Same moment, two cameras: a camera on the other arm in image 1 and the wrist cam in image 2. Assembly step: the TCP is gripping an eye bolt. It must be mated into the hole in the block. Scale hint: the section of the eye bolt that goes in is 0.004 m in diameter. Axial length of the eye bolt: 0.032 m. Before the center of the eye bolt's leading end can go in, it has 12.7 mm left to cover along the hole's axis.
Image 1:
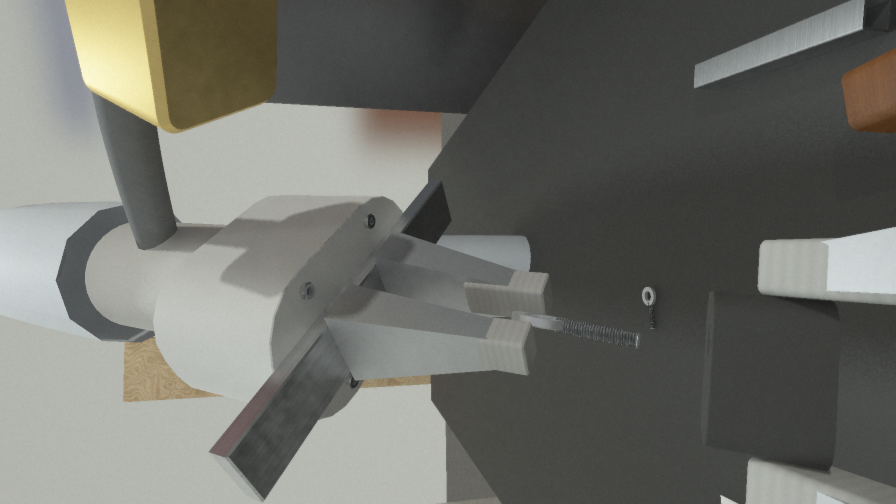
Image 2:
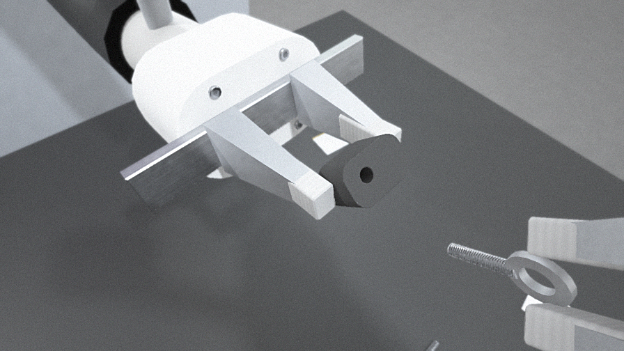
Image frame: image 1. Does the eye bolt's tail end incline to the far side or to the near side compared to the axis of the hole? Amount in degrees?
Far side, 5°
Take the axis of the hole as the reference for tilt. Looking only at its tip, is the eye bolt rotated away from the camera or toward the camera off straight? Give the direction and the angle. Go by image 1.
Toward the camera, 5°
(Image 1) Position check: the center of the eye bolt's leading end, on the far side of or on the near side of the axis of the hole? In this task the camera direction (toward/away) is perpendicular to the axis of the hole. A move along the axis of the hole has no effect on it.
Far side
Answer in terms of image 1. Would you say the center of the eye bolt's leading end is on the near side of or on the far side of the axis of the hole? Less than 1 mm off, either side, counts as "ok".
Far side
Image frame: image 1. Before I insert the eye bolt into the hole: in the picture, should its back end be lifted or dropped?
Dropped
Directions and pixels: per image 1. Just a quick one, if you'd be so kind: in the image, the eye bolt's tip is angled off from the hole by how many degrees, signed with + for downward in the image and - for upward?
+4°
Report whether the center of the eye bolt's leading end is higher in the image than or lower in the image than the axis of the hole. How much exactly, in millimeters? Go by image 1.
Lower, 2.0 mm
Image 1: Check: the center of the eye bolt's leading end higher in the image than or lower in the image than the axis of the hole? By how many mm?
Lower, 2.0 mm
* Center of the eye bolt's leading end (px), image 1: (638, 340)
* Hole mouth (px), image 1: (708, 339)
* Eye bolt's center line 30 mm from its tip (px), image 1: (521, 317)
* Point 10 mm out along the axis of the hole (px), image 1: (645, 331)
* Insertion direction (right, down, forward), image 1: [0.90, 0.06, -0.43]
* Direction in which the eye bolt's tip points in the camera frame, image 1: [0.85, 0.12, -0.51]
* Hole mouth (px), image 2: (367, 175)
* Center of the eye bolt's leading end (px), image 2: (451, 249)
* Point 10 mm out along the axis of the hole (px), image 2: (388, 173)
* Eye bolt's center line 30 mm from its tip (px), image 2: (562, 285)
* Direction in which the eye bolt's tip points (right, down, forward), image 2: [-0.43, -0.07, 0.90]
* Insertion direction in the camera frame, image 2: [-0.44, 0.04, 0.90]
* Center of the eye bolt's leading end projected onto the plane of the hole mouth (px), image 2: (420, 243)
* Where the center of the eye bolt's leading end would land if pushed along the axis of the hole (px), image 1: (698, 348)
